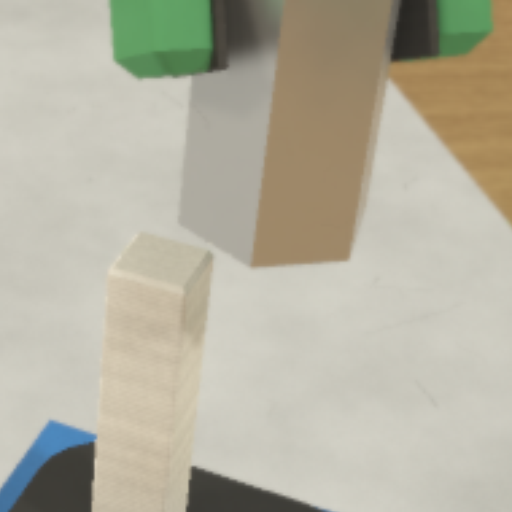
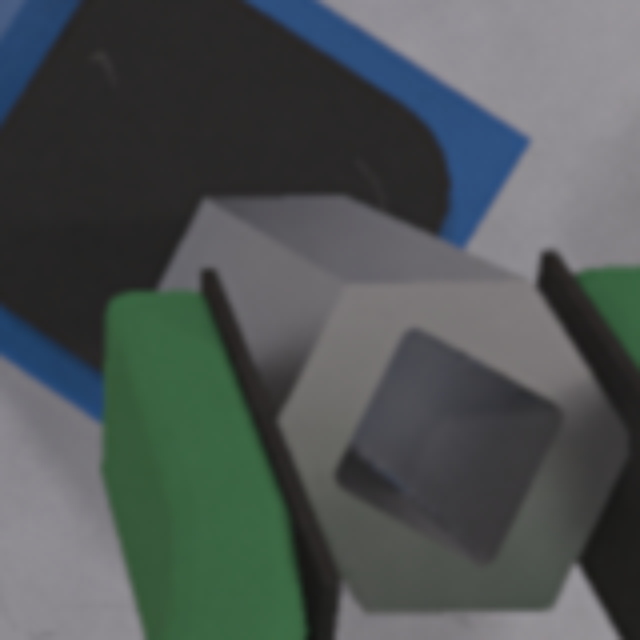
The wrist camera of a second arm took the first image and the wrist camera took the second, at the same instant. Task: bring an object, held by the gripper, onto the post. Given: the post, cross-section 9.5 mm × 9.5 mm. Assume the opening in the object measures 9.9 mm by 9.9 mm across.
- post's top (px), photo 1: [161, 258]
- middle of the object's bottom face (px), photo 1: [272, 219]
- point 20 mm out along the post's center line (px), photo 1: [175, 98]
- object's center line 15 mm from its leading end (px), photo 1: [289, 92]
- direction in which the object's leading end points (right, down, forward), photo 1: [-0.04, 0.87, 0.50]
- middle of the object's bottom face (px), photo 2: [278, 318]
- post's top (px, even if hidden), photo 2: [368, 383]
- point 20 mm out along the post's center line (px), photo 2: [474, 463]
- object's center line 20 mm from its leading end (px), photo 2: [375, 391]
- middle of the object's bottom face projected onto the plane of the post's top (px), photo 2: [244, 292]
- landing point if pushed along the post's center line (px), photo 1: [263, 289]
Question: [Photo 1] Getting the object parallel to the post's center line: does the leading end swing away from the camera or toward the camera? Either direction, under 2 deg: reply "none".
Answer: none
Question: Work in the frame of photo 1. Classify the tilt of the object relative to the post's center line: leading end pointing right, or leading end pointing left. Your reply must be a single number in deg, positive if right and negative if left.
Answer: 0
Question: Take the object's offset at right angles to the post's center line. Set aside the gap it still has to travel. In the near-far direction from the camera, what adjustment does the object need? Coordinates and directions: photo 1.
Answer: Move it farther from the camera.
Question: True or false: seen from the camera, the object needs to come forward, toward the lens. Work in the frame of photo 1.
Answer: False
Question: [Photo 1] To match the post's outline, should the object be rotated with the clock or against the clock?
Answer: with
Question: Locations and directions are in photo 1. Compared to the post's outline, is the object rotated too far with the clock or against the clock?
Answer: against
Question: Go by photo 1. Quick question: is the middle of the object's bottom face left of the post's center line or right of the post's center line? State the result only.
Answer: right
